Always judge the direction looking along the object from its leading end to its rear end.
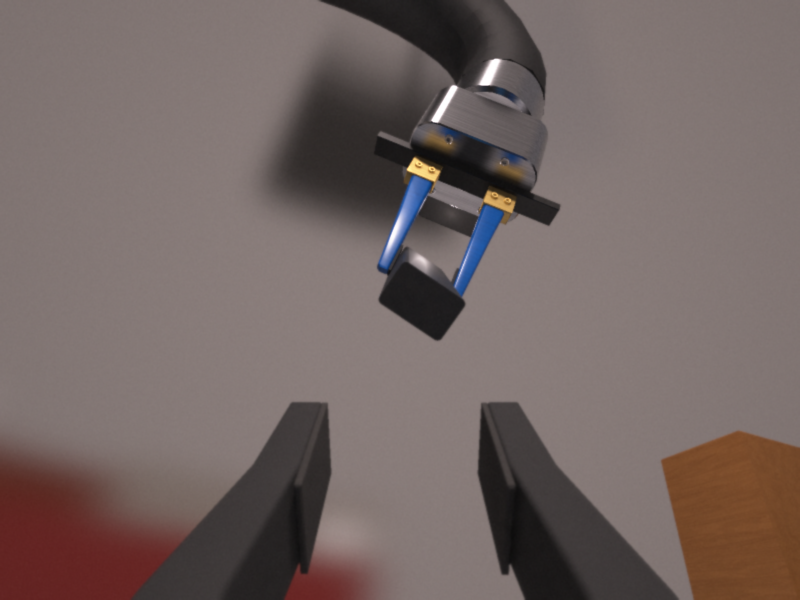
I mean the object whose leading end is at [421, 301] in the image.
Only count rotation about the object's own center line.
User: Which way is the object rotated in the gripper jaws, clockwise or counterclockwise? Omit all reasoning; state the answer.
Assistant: Clockwise

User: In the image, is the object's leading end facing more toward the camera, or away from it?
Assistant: Toward
